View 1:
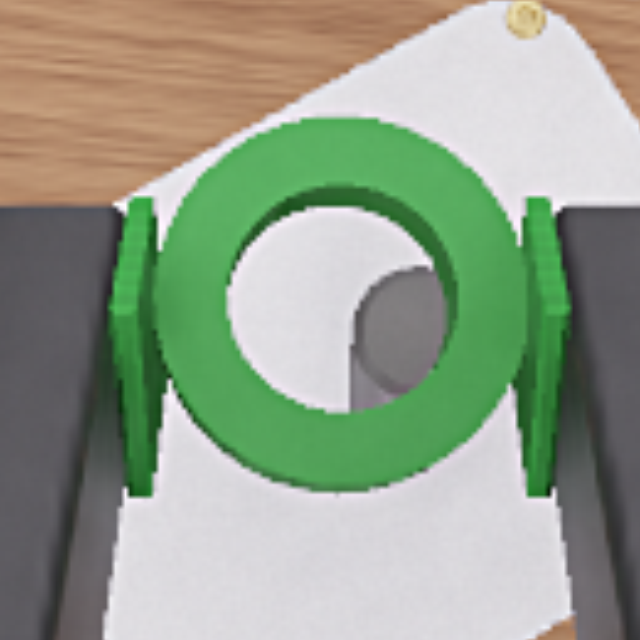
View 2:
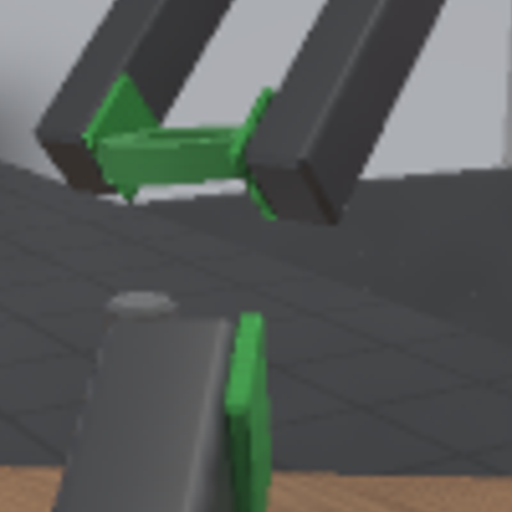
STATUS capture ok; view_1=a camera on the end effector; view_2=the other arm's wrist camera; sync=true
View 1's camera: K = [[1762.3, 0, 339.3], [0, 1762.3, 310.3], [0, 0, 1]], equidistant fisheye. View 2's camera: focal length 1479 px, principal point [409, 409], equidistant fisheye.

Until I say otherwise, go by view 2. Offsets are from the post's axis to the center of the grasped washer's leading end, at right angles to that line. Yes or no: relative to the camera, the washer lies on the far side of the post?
No
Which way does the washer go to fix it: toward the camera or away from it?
Away from the camera, 2.3 mm.
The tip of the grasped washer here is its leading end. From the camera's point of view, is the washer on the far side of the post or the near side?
The near side
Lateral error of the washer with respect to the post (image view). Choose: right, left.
Right
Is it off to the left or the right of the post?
right
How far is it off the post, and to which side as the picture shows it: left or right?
7.7 mm to the right
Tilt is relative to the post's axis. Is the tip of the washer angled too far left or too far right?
Too far right
